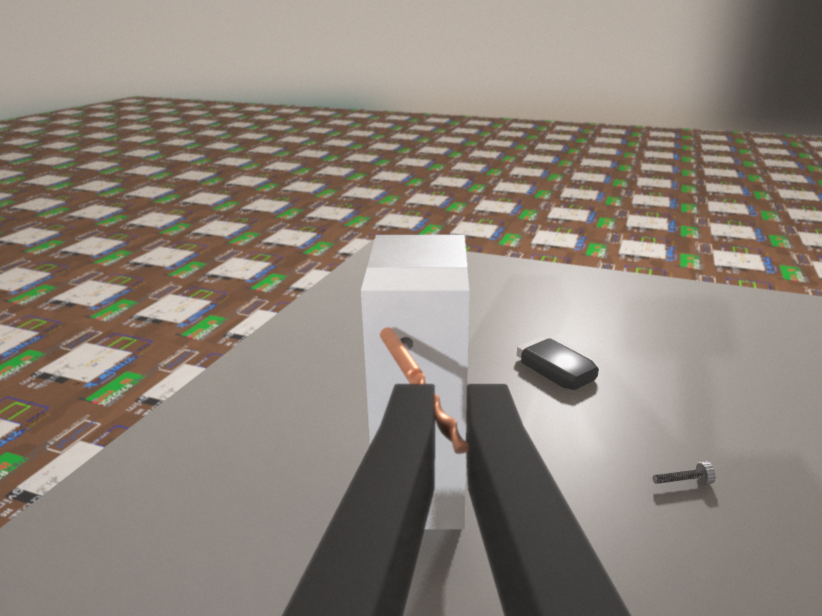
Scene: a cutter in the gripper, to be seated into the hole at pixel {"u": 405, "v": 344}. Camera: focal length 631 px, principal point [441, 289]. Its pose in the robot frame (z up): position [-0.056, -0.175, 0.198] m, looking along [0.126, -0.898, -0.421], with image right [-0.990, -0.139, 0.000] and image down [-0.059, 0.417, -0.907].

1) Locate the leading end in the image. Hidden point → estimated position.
[386, 333]

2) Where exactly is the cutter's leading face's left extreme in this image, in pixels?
[380, 333]

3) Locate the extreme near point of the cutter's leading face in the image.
[387, 328]

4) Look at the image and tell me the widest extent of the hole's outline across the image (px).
15

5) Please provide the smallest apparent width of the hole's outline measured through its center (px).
13

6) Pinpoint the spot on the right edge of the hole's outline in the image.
[413, 345]

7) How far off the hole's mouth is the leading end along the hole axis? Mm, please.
4.4 mm

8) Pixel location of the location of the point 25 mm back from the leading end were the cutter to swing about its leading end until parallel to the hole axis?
[379, 378]

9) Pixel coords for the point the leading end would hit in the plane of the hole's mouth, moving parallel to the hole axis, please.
[387, 326]

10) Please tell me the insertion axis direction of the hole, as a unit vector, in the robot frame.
[0.14, -0.99, 0.00]

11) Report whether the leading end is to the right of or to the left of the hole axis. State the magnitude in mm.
6.4 mm left

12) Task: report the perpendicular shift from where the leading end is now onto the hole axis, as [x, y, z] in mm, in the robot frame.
[-5.5, -0.8, -6.3]

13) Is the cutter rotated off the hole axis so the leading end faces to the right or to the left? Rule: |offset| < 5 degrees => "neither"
left

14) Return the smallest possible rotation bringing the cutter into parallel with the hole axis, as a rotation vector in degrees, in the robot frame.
[-3, 0, -20]

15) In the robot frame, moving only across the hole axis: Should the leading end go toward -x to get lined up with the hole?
yes

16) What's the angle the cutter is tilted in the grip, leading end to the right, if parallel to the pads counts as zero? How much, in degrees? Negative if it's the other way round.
-20

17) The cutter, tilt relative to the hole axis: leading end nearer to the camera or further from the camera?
further

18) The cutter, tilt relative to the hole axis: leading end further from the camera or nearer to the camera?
further

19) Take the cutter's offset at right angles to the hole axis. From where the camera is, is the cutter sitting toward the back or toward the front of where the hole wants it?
front
